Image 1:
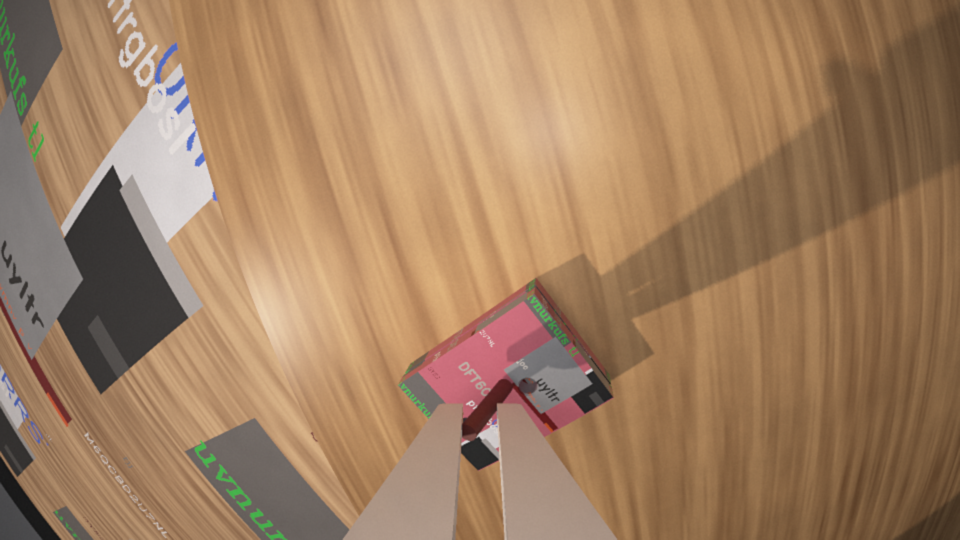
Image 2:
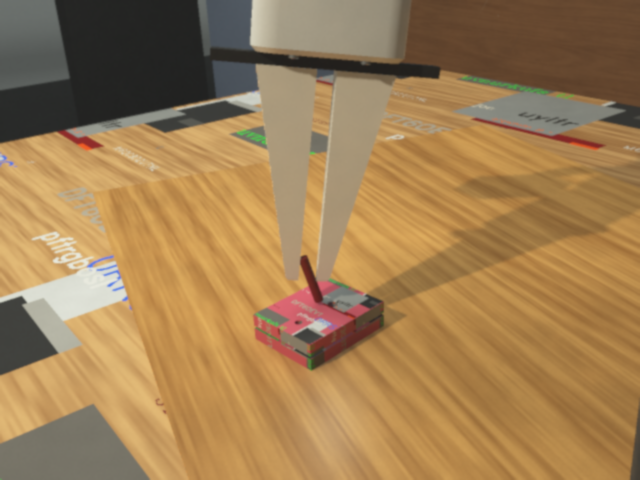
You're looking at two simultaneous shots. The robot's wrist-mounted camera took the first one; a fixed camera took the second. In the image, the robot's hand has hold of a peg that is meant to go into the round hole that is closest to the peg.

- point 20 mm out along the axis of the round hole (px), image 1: (524, 423)
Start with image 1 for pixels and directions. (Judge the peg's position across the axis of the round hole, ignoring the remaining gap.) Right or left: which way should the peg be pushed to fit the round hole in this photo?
It should be pushed to the right.
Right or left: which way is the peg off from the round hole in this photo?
It's off to the left.
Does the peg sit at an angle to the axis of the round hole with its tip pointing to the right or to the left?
right
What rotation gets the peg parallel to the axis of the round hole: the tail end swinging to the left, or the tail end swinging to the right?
right
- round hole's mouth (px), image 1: (528, 386)
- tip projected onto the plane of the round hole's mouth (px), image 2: (319, 303)
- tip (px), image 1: (504, 386)
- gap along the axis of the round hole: 2.3 mm
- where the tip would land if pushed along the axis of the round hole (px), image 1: (505, 382)
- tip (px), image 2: (319, 300)
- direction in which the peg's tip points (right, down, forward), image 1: [0.41, -0.25, 0.88]
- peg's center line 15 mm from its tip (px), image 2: (310, 277)
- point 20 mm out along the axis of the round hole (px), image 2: (331, 270)
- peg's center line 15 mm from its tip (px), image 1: (485, 410)
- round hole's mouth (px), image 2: (332, 303)
